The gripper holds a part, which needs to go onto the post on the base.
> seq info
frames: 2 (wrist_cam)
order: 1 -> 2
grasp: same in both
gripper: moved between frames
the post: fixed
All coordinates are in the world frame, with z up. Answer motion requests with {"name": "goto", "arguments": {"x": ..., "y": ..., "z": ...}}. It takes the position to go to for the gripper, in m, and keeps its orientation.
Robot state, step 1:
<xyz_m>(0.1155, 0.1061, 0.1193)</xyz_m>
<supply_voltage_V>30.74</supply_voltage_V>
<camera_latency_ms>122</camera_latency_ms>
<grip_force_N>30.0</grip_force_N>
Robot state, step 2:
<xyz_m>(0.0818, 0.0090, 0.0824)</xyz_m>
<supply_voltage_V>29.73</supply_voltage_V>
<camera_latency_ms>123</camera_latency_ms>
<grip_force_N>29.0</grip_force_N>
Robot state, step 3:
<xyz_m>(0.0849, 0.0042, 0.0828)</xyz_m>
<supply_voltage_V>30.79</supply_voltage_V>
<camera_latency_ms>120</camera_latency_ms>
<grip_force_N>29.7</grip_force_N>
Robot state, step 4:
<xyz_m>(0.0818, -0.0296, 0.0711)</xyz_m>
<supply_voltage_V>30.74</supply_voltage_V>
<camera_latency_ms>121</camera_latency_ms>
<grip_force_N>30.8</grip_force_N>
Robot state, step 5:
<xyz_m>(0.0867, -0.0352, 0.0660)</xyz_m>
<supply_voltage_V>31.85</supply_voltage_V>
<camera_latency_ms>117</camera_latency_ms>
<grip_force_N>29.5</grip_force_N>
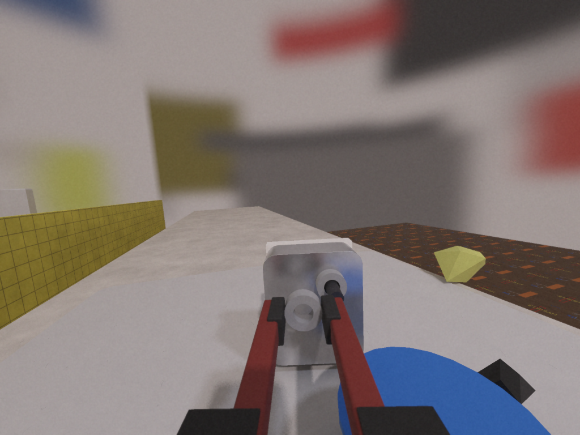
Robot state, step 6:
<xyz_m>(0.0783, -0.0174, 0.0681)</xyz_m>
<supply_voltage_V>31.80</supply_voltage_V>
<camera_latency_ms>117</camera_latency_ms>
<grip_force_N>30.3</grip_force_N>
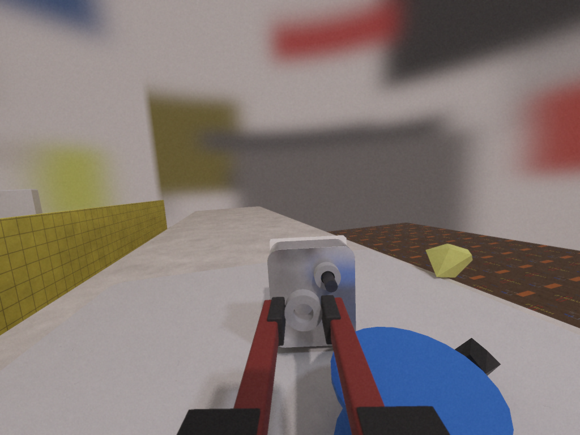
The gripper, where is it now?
(0.0783, -0.0174, 0.0681)

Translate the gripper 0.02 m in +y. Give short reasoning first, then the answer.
Now at (0.0783, -0.0174, 0.0681)
Move by (0.0000, 0.0200, 0.0000)
x: 0.0783 + 0.0000 = 0.0783
y: -0.0174 + 0.0200 = 0.0026
z: 0.0681 + 0.0000 = 0.0681
Answer: {"name": "goto", "arguments": {"x": 0.0783, "y": 0.0026, "z": 0.0681}}

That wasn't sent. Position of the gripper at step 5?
(0.0867, -0.0352, 0.0660)
